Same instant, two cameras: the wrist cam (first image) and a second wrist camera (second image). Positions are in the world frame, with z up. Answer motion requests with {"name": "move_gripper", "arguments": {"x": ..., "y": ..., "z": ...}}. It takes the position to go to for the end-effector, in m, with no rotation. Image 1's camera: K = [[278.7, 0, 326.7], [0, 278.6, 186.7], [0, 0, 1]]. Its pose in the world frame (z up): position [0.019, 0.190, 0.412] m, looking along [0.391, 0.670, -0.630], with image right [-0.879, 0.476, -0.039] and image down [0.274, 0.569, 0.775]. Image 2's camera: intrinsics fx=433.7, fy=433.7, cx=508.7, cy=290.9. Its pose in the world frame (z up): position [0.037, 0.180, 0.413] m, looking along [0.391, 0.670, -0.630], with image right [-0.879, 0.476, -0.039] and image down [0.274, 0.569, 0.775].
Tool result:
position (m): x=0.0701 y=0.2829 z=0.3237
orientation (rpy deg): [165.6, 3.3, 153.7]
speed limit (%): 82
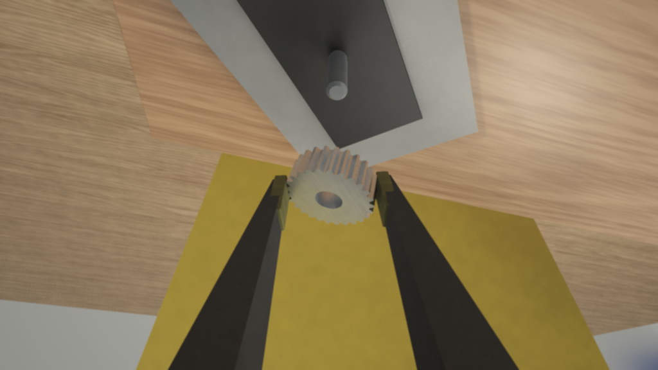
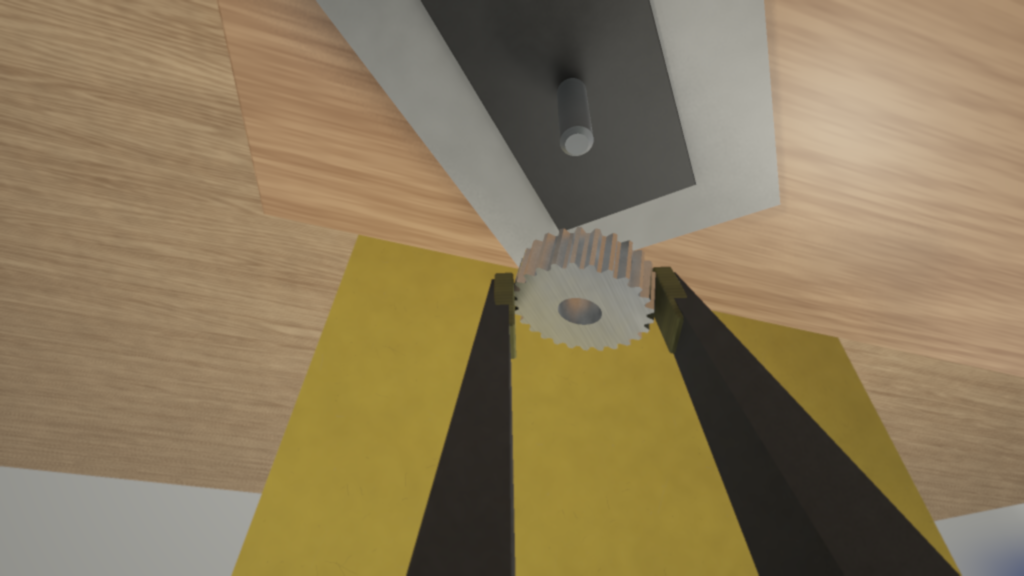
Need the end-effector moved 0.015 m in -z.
{"name": "move_gripper", "arguments": {"x": 0.0701, "y": 0.2829, "z": 0.3087}}

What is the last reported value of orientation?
[165.6, 3.3, 153.7]

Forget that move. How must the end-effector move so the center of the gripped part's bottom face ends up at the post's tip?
{"name": "move_gripper", "arguments": {"x": 0.0657, "y": 0.2737, "z": 0.2637}}
